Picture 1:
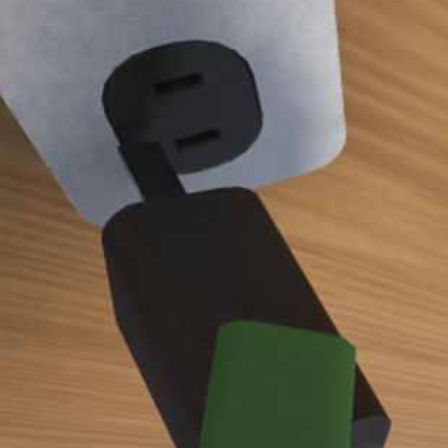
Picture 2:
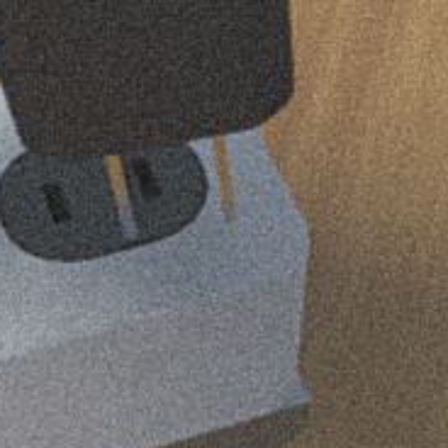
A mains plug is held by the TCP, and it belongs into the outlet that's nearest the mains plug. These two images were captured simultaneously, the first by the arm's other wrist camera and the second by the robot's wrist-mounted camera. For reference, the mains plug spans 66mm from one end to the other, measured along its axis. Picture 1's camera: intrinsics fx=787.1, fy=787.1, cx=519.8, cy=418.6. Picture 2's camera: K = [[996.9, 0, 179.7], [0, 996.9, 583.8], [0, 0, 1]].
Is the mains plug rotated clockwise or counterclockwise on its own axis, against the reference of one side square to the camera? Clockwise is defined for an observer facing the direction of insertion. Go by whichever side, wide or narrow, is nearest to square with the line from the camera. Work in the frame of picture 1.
Clockwise
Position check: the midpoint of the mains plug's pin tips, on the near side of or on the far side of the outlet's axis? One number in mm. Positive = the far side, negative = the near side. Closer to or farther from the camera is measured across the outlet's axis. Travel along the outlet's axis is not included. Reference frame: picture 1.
7.9
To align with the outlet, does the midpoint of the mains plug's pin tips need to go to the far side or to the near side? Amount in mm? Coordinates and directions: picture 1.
7.9 mm to the near side
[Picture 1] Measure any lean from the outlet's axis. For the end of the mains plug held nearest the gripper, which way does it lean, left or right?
right
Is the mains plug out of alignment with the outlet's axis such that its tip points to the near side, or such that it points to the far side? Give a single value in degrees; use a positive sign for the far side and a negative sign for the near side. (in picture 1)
6
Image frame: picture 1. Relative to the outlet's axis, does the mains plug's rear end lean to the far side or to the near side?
Near side
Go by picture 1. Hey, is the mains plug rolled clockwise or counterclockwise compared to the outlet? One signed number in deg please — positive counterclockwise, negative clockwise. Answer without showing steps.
-14
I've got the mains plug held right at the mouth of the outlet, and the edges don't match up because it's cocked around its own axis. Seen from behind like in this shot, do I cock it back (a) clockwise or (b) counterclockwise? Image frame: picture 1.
b
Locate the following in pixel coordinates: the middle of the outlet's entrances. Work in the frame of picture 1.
(188, 113)
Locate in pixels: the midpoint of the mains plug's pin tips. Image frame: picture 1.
(140, 175)
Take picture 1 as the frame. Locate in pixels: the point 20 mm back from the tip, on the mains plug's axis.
(187, 264)
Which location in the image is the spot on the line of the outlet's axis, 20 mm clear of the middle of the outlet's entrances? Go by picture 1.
(232, 213)
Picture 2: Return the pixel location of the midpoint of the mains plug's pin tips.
(180, 215)
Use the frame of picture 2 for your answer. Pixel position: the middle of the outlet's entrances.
(101, 189)
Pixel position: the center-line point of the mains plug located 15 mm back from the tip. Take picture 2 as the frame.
(160, 114)
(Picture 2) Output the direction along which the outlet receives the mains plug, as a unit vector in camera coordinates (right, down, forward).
[0.04, 0.43, 0.90]
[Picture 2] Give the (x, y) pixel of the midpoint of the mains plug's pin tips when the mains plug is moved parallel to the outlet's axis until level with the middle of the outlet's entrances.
(181, 230)
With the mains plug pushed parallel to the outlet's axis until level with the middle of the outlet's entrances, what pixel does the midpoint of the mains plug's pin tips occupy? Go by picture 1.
(135, 163)
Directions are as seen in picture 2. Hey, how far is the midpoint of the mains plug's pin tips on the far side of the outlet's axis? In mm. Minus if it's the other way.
-8.7
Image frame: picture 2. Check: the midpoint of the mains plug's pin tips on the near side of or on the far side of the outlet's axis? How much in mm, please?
8.7 mm to the near side
